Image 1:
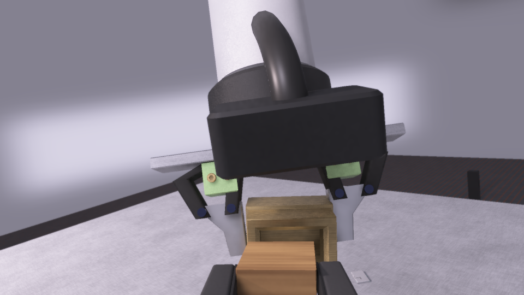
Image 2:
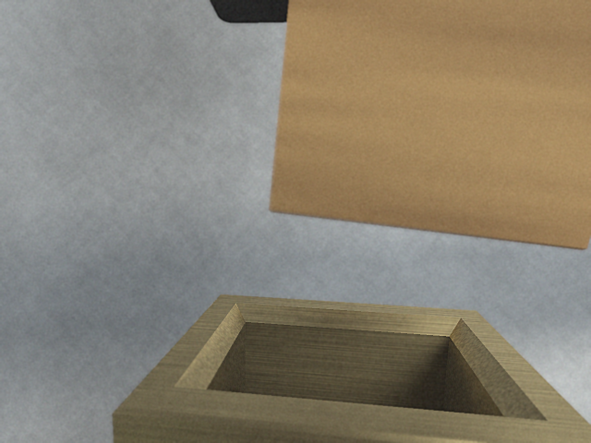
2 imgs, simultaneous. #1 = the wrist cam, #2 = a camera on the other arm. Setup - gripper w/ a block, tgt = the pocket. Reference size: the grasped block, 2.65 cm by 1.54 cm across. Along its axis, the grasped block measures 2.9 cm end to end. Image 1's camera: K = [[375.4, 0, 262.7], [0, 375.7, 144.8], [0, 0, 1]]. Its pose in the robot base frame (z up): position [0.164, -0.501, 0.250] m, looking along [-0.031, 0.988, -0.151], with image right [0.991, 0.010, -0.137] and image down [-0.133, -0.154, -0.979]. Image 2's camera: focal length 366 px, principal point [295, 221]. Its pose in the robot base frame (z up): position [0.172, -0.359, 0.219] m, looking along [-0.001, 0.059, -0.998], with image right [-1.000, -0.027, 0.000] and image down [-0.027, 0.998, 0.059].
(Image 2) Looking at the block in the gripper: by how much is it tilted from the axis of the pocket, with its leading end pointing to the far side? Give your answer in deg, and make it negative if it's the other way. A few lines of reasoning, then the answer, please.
If it were straight, the block would be seen about 83° from end-on
It's seen about 83° from end-on
Its back end leans 83 - 83 = 0°
So: 0
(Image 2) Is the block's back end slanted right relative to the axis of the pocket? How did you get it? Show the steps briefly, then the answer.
Leading end at [404, 217]
20 mm back along its center line: [437, 14]
If it were straight, that would be at [419, 15]
The difference has a component of 18.2 px right
At about 10.89 px/mm, that's 18.2 / 10.89 = 1.7 mm
Its back end leans asin(1.7 / 20) = 5° that way, so its leading end points left
So: yes
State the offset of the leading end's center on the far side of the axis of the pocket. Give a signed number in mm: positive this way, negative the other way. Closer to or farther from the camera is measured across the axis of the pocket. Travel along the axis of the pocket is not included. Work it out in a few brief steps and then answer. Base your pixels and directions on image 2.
Image 2: leading end at [404, 217], pocket at [347, 345]
Image 1: leading end at [281, 260], pocket at [292, 250]
Let g be the gap along the axis, d the offset away from image 2's camera, and s the offset to the right in image 2
s ≈ 5.4 mm
In image 2 it looks 13.3 mm out along the axis: 0.89 g + 0.45 d - 0.03 s = 13.3
In image 1 it looks 3.1 mm out along the axis: 0.34 g + 0.91 d - 0.23 s = 3.1
Solving: g = 15.7 mm, d = -1.1 mm
So: -1.1
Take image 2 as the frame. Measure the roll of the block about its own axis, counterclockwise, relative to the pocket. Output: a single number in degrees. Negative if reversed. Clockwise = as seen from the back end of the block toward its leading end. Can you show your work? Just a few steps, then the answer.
Across its leading end, its midline runs from [280, 203] to [535, 233]
Matched to the pocket, that would run from [281, 203] to [536, 233]
So it's rolled about 0°
So: 0
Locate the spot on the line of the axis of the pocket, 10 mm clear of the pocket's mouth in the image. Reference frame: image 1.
[293, 258]
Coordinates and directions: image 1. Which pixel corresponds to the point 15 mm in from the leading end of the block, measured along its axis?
[279, 274]
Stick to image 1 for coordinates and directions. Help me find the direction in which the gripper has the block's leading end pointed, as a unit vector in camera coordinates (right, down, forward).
[0.10, -0.06, 0.99]
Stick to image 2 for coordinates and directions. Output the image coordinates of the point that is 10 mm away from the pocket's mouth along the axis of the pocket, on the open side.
[351, 262]
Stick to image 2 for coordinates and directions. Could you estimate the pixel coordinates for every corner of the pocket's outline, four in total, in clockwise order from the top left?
[245, 308], [450, 322], [511, 403], [202, 376]
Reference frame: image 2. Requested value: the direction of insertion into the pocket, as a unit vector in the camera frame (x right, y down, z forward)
[-0.03, 0.99, 0.15]
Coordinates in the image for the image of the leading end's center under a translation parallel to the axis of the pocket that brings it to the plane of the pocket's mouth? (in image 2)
[394, 355]
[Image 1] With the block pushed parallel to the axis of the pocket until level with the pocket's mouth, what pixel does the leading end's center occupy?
[280, 247]
